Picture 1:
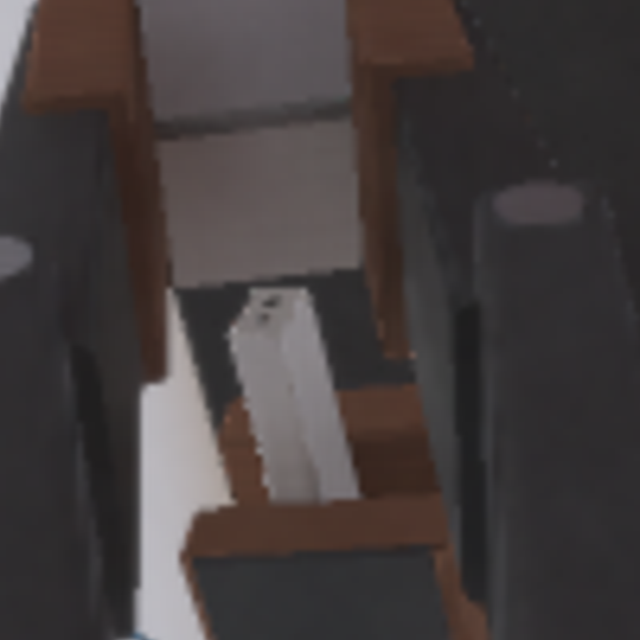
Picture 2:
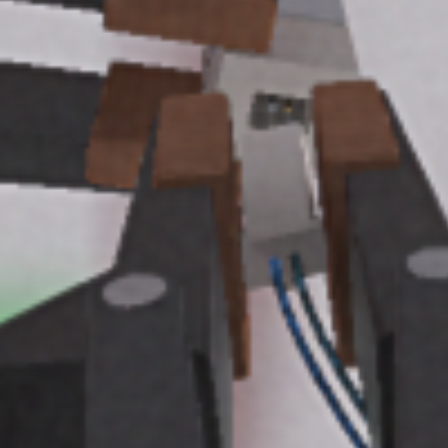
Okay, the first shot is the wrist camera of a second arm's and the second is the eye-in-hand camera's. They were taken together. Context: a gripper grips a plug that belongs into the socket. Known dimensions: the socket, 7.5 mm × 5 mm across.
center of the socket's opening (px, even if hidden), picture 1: [259, 219]
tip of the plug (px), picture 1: [267, 310]
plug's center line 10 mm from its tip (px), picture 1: [295, 413]
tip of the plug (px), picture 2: [274, 145]
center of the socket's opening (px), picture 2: [281, 114]
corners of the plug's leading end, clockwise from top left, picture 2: [239, 134], [299, 120], [308, 156], [249, 170]
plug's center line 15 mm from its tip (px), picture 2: [279, 200]
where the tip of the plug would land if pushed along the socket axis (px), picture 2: [270, 113]
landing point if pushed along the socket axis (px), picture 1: [259, 228]

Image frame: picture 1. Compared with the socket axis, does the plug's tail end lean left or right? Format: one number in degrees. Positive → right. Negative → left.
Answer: 7.9

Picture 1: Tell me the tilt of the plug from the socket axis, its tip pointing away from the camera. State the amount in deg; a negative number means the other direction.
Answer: 2.9

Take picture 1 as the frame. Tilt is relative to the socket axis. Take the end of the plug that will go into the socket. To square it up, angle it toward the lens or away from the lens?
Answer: Toward the lens

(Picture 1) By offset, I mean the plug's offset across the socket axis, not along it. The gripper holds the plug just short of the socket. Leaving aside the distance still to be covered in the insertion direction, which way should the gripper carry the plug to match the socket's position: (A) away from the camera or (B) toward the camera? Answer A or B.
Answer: A

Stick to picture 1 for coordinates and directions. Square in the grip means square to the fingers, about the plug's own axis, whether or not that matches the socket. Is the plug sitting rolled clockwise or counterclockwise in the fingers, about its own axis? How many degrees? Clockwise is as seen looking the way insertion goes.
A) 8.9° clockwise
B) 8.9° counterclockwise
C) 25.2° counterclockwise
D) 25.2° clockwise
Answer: B

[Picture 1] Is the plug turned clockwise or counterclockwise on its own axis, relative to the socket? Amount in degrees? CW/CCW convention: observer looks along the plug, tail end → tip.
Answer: 24.7° counterclockwise
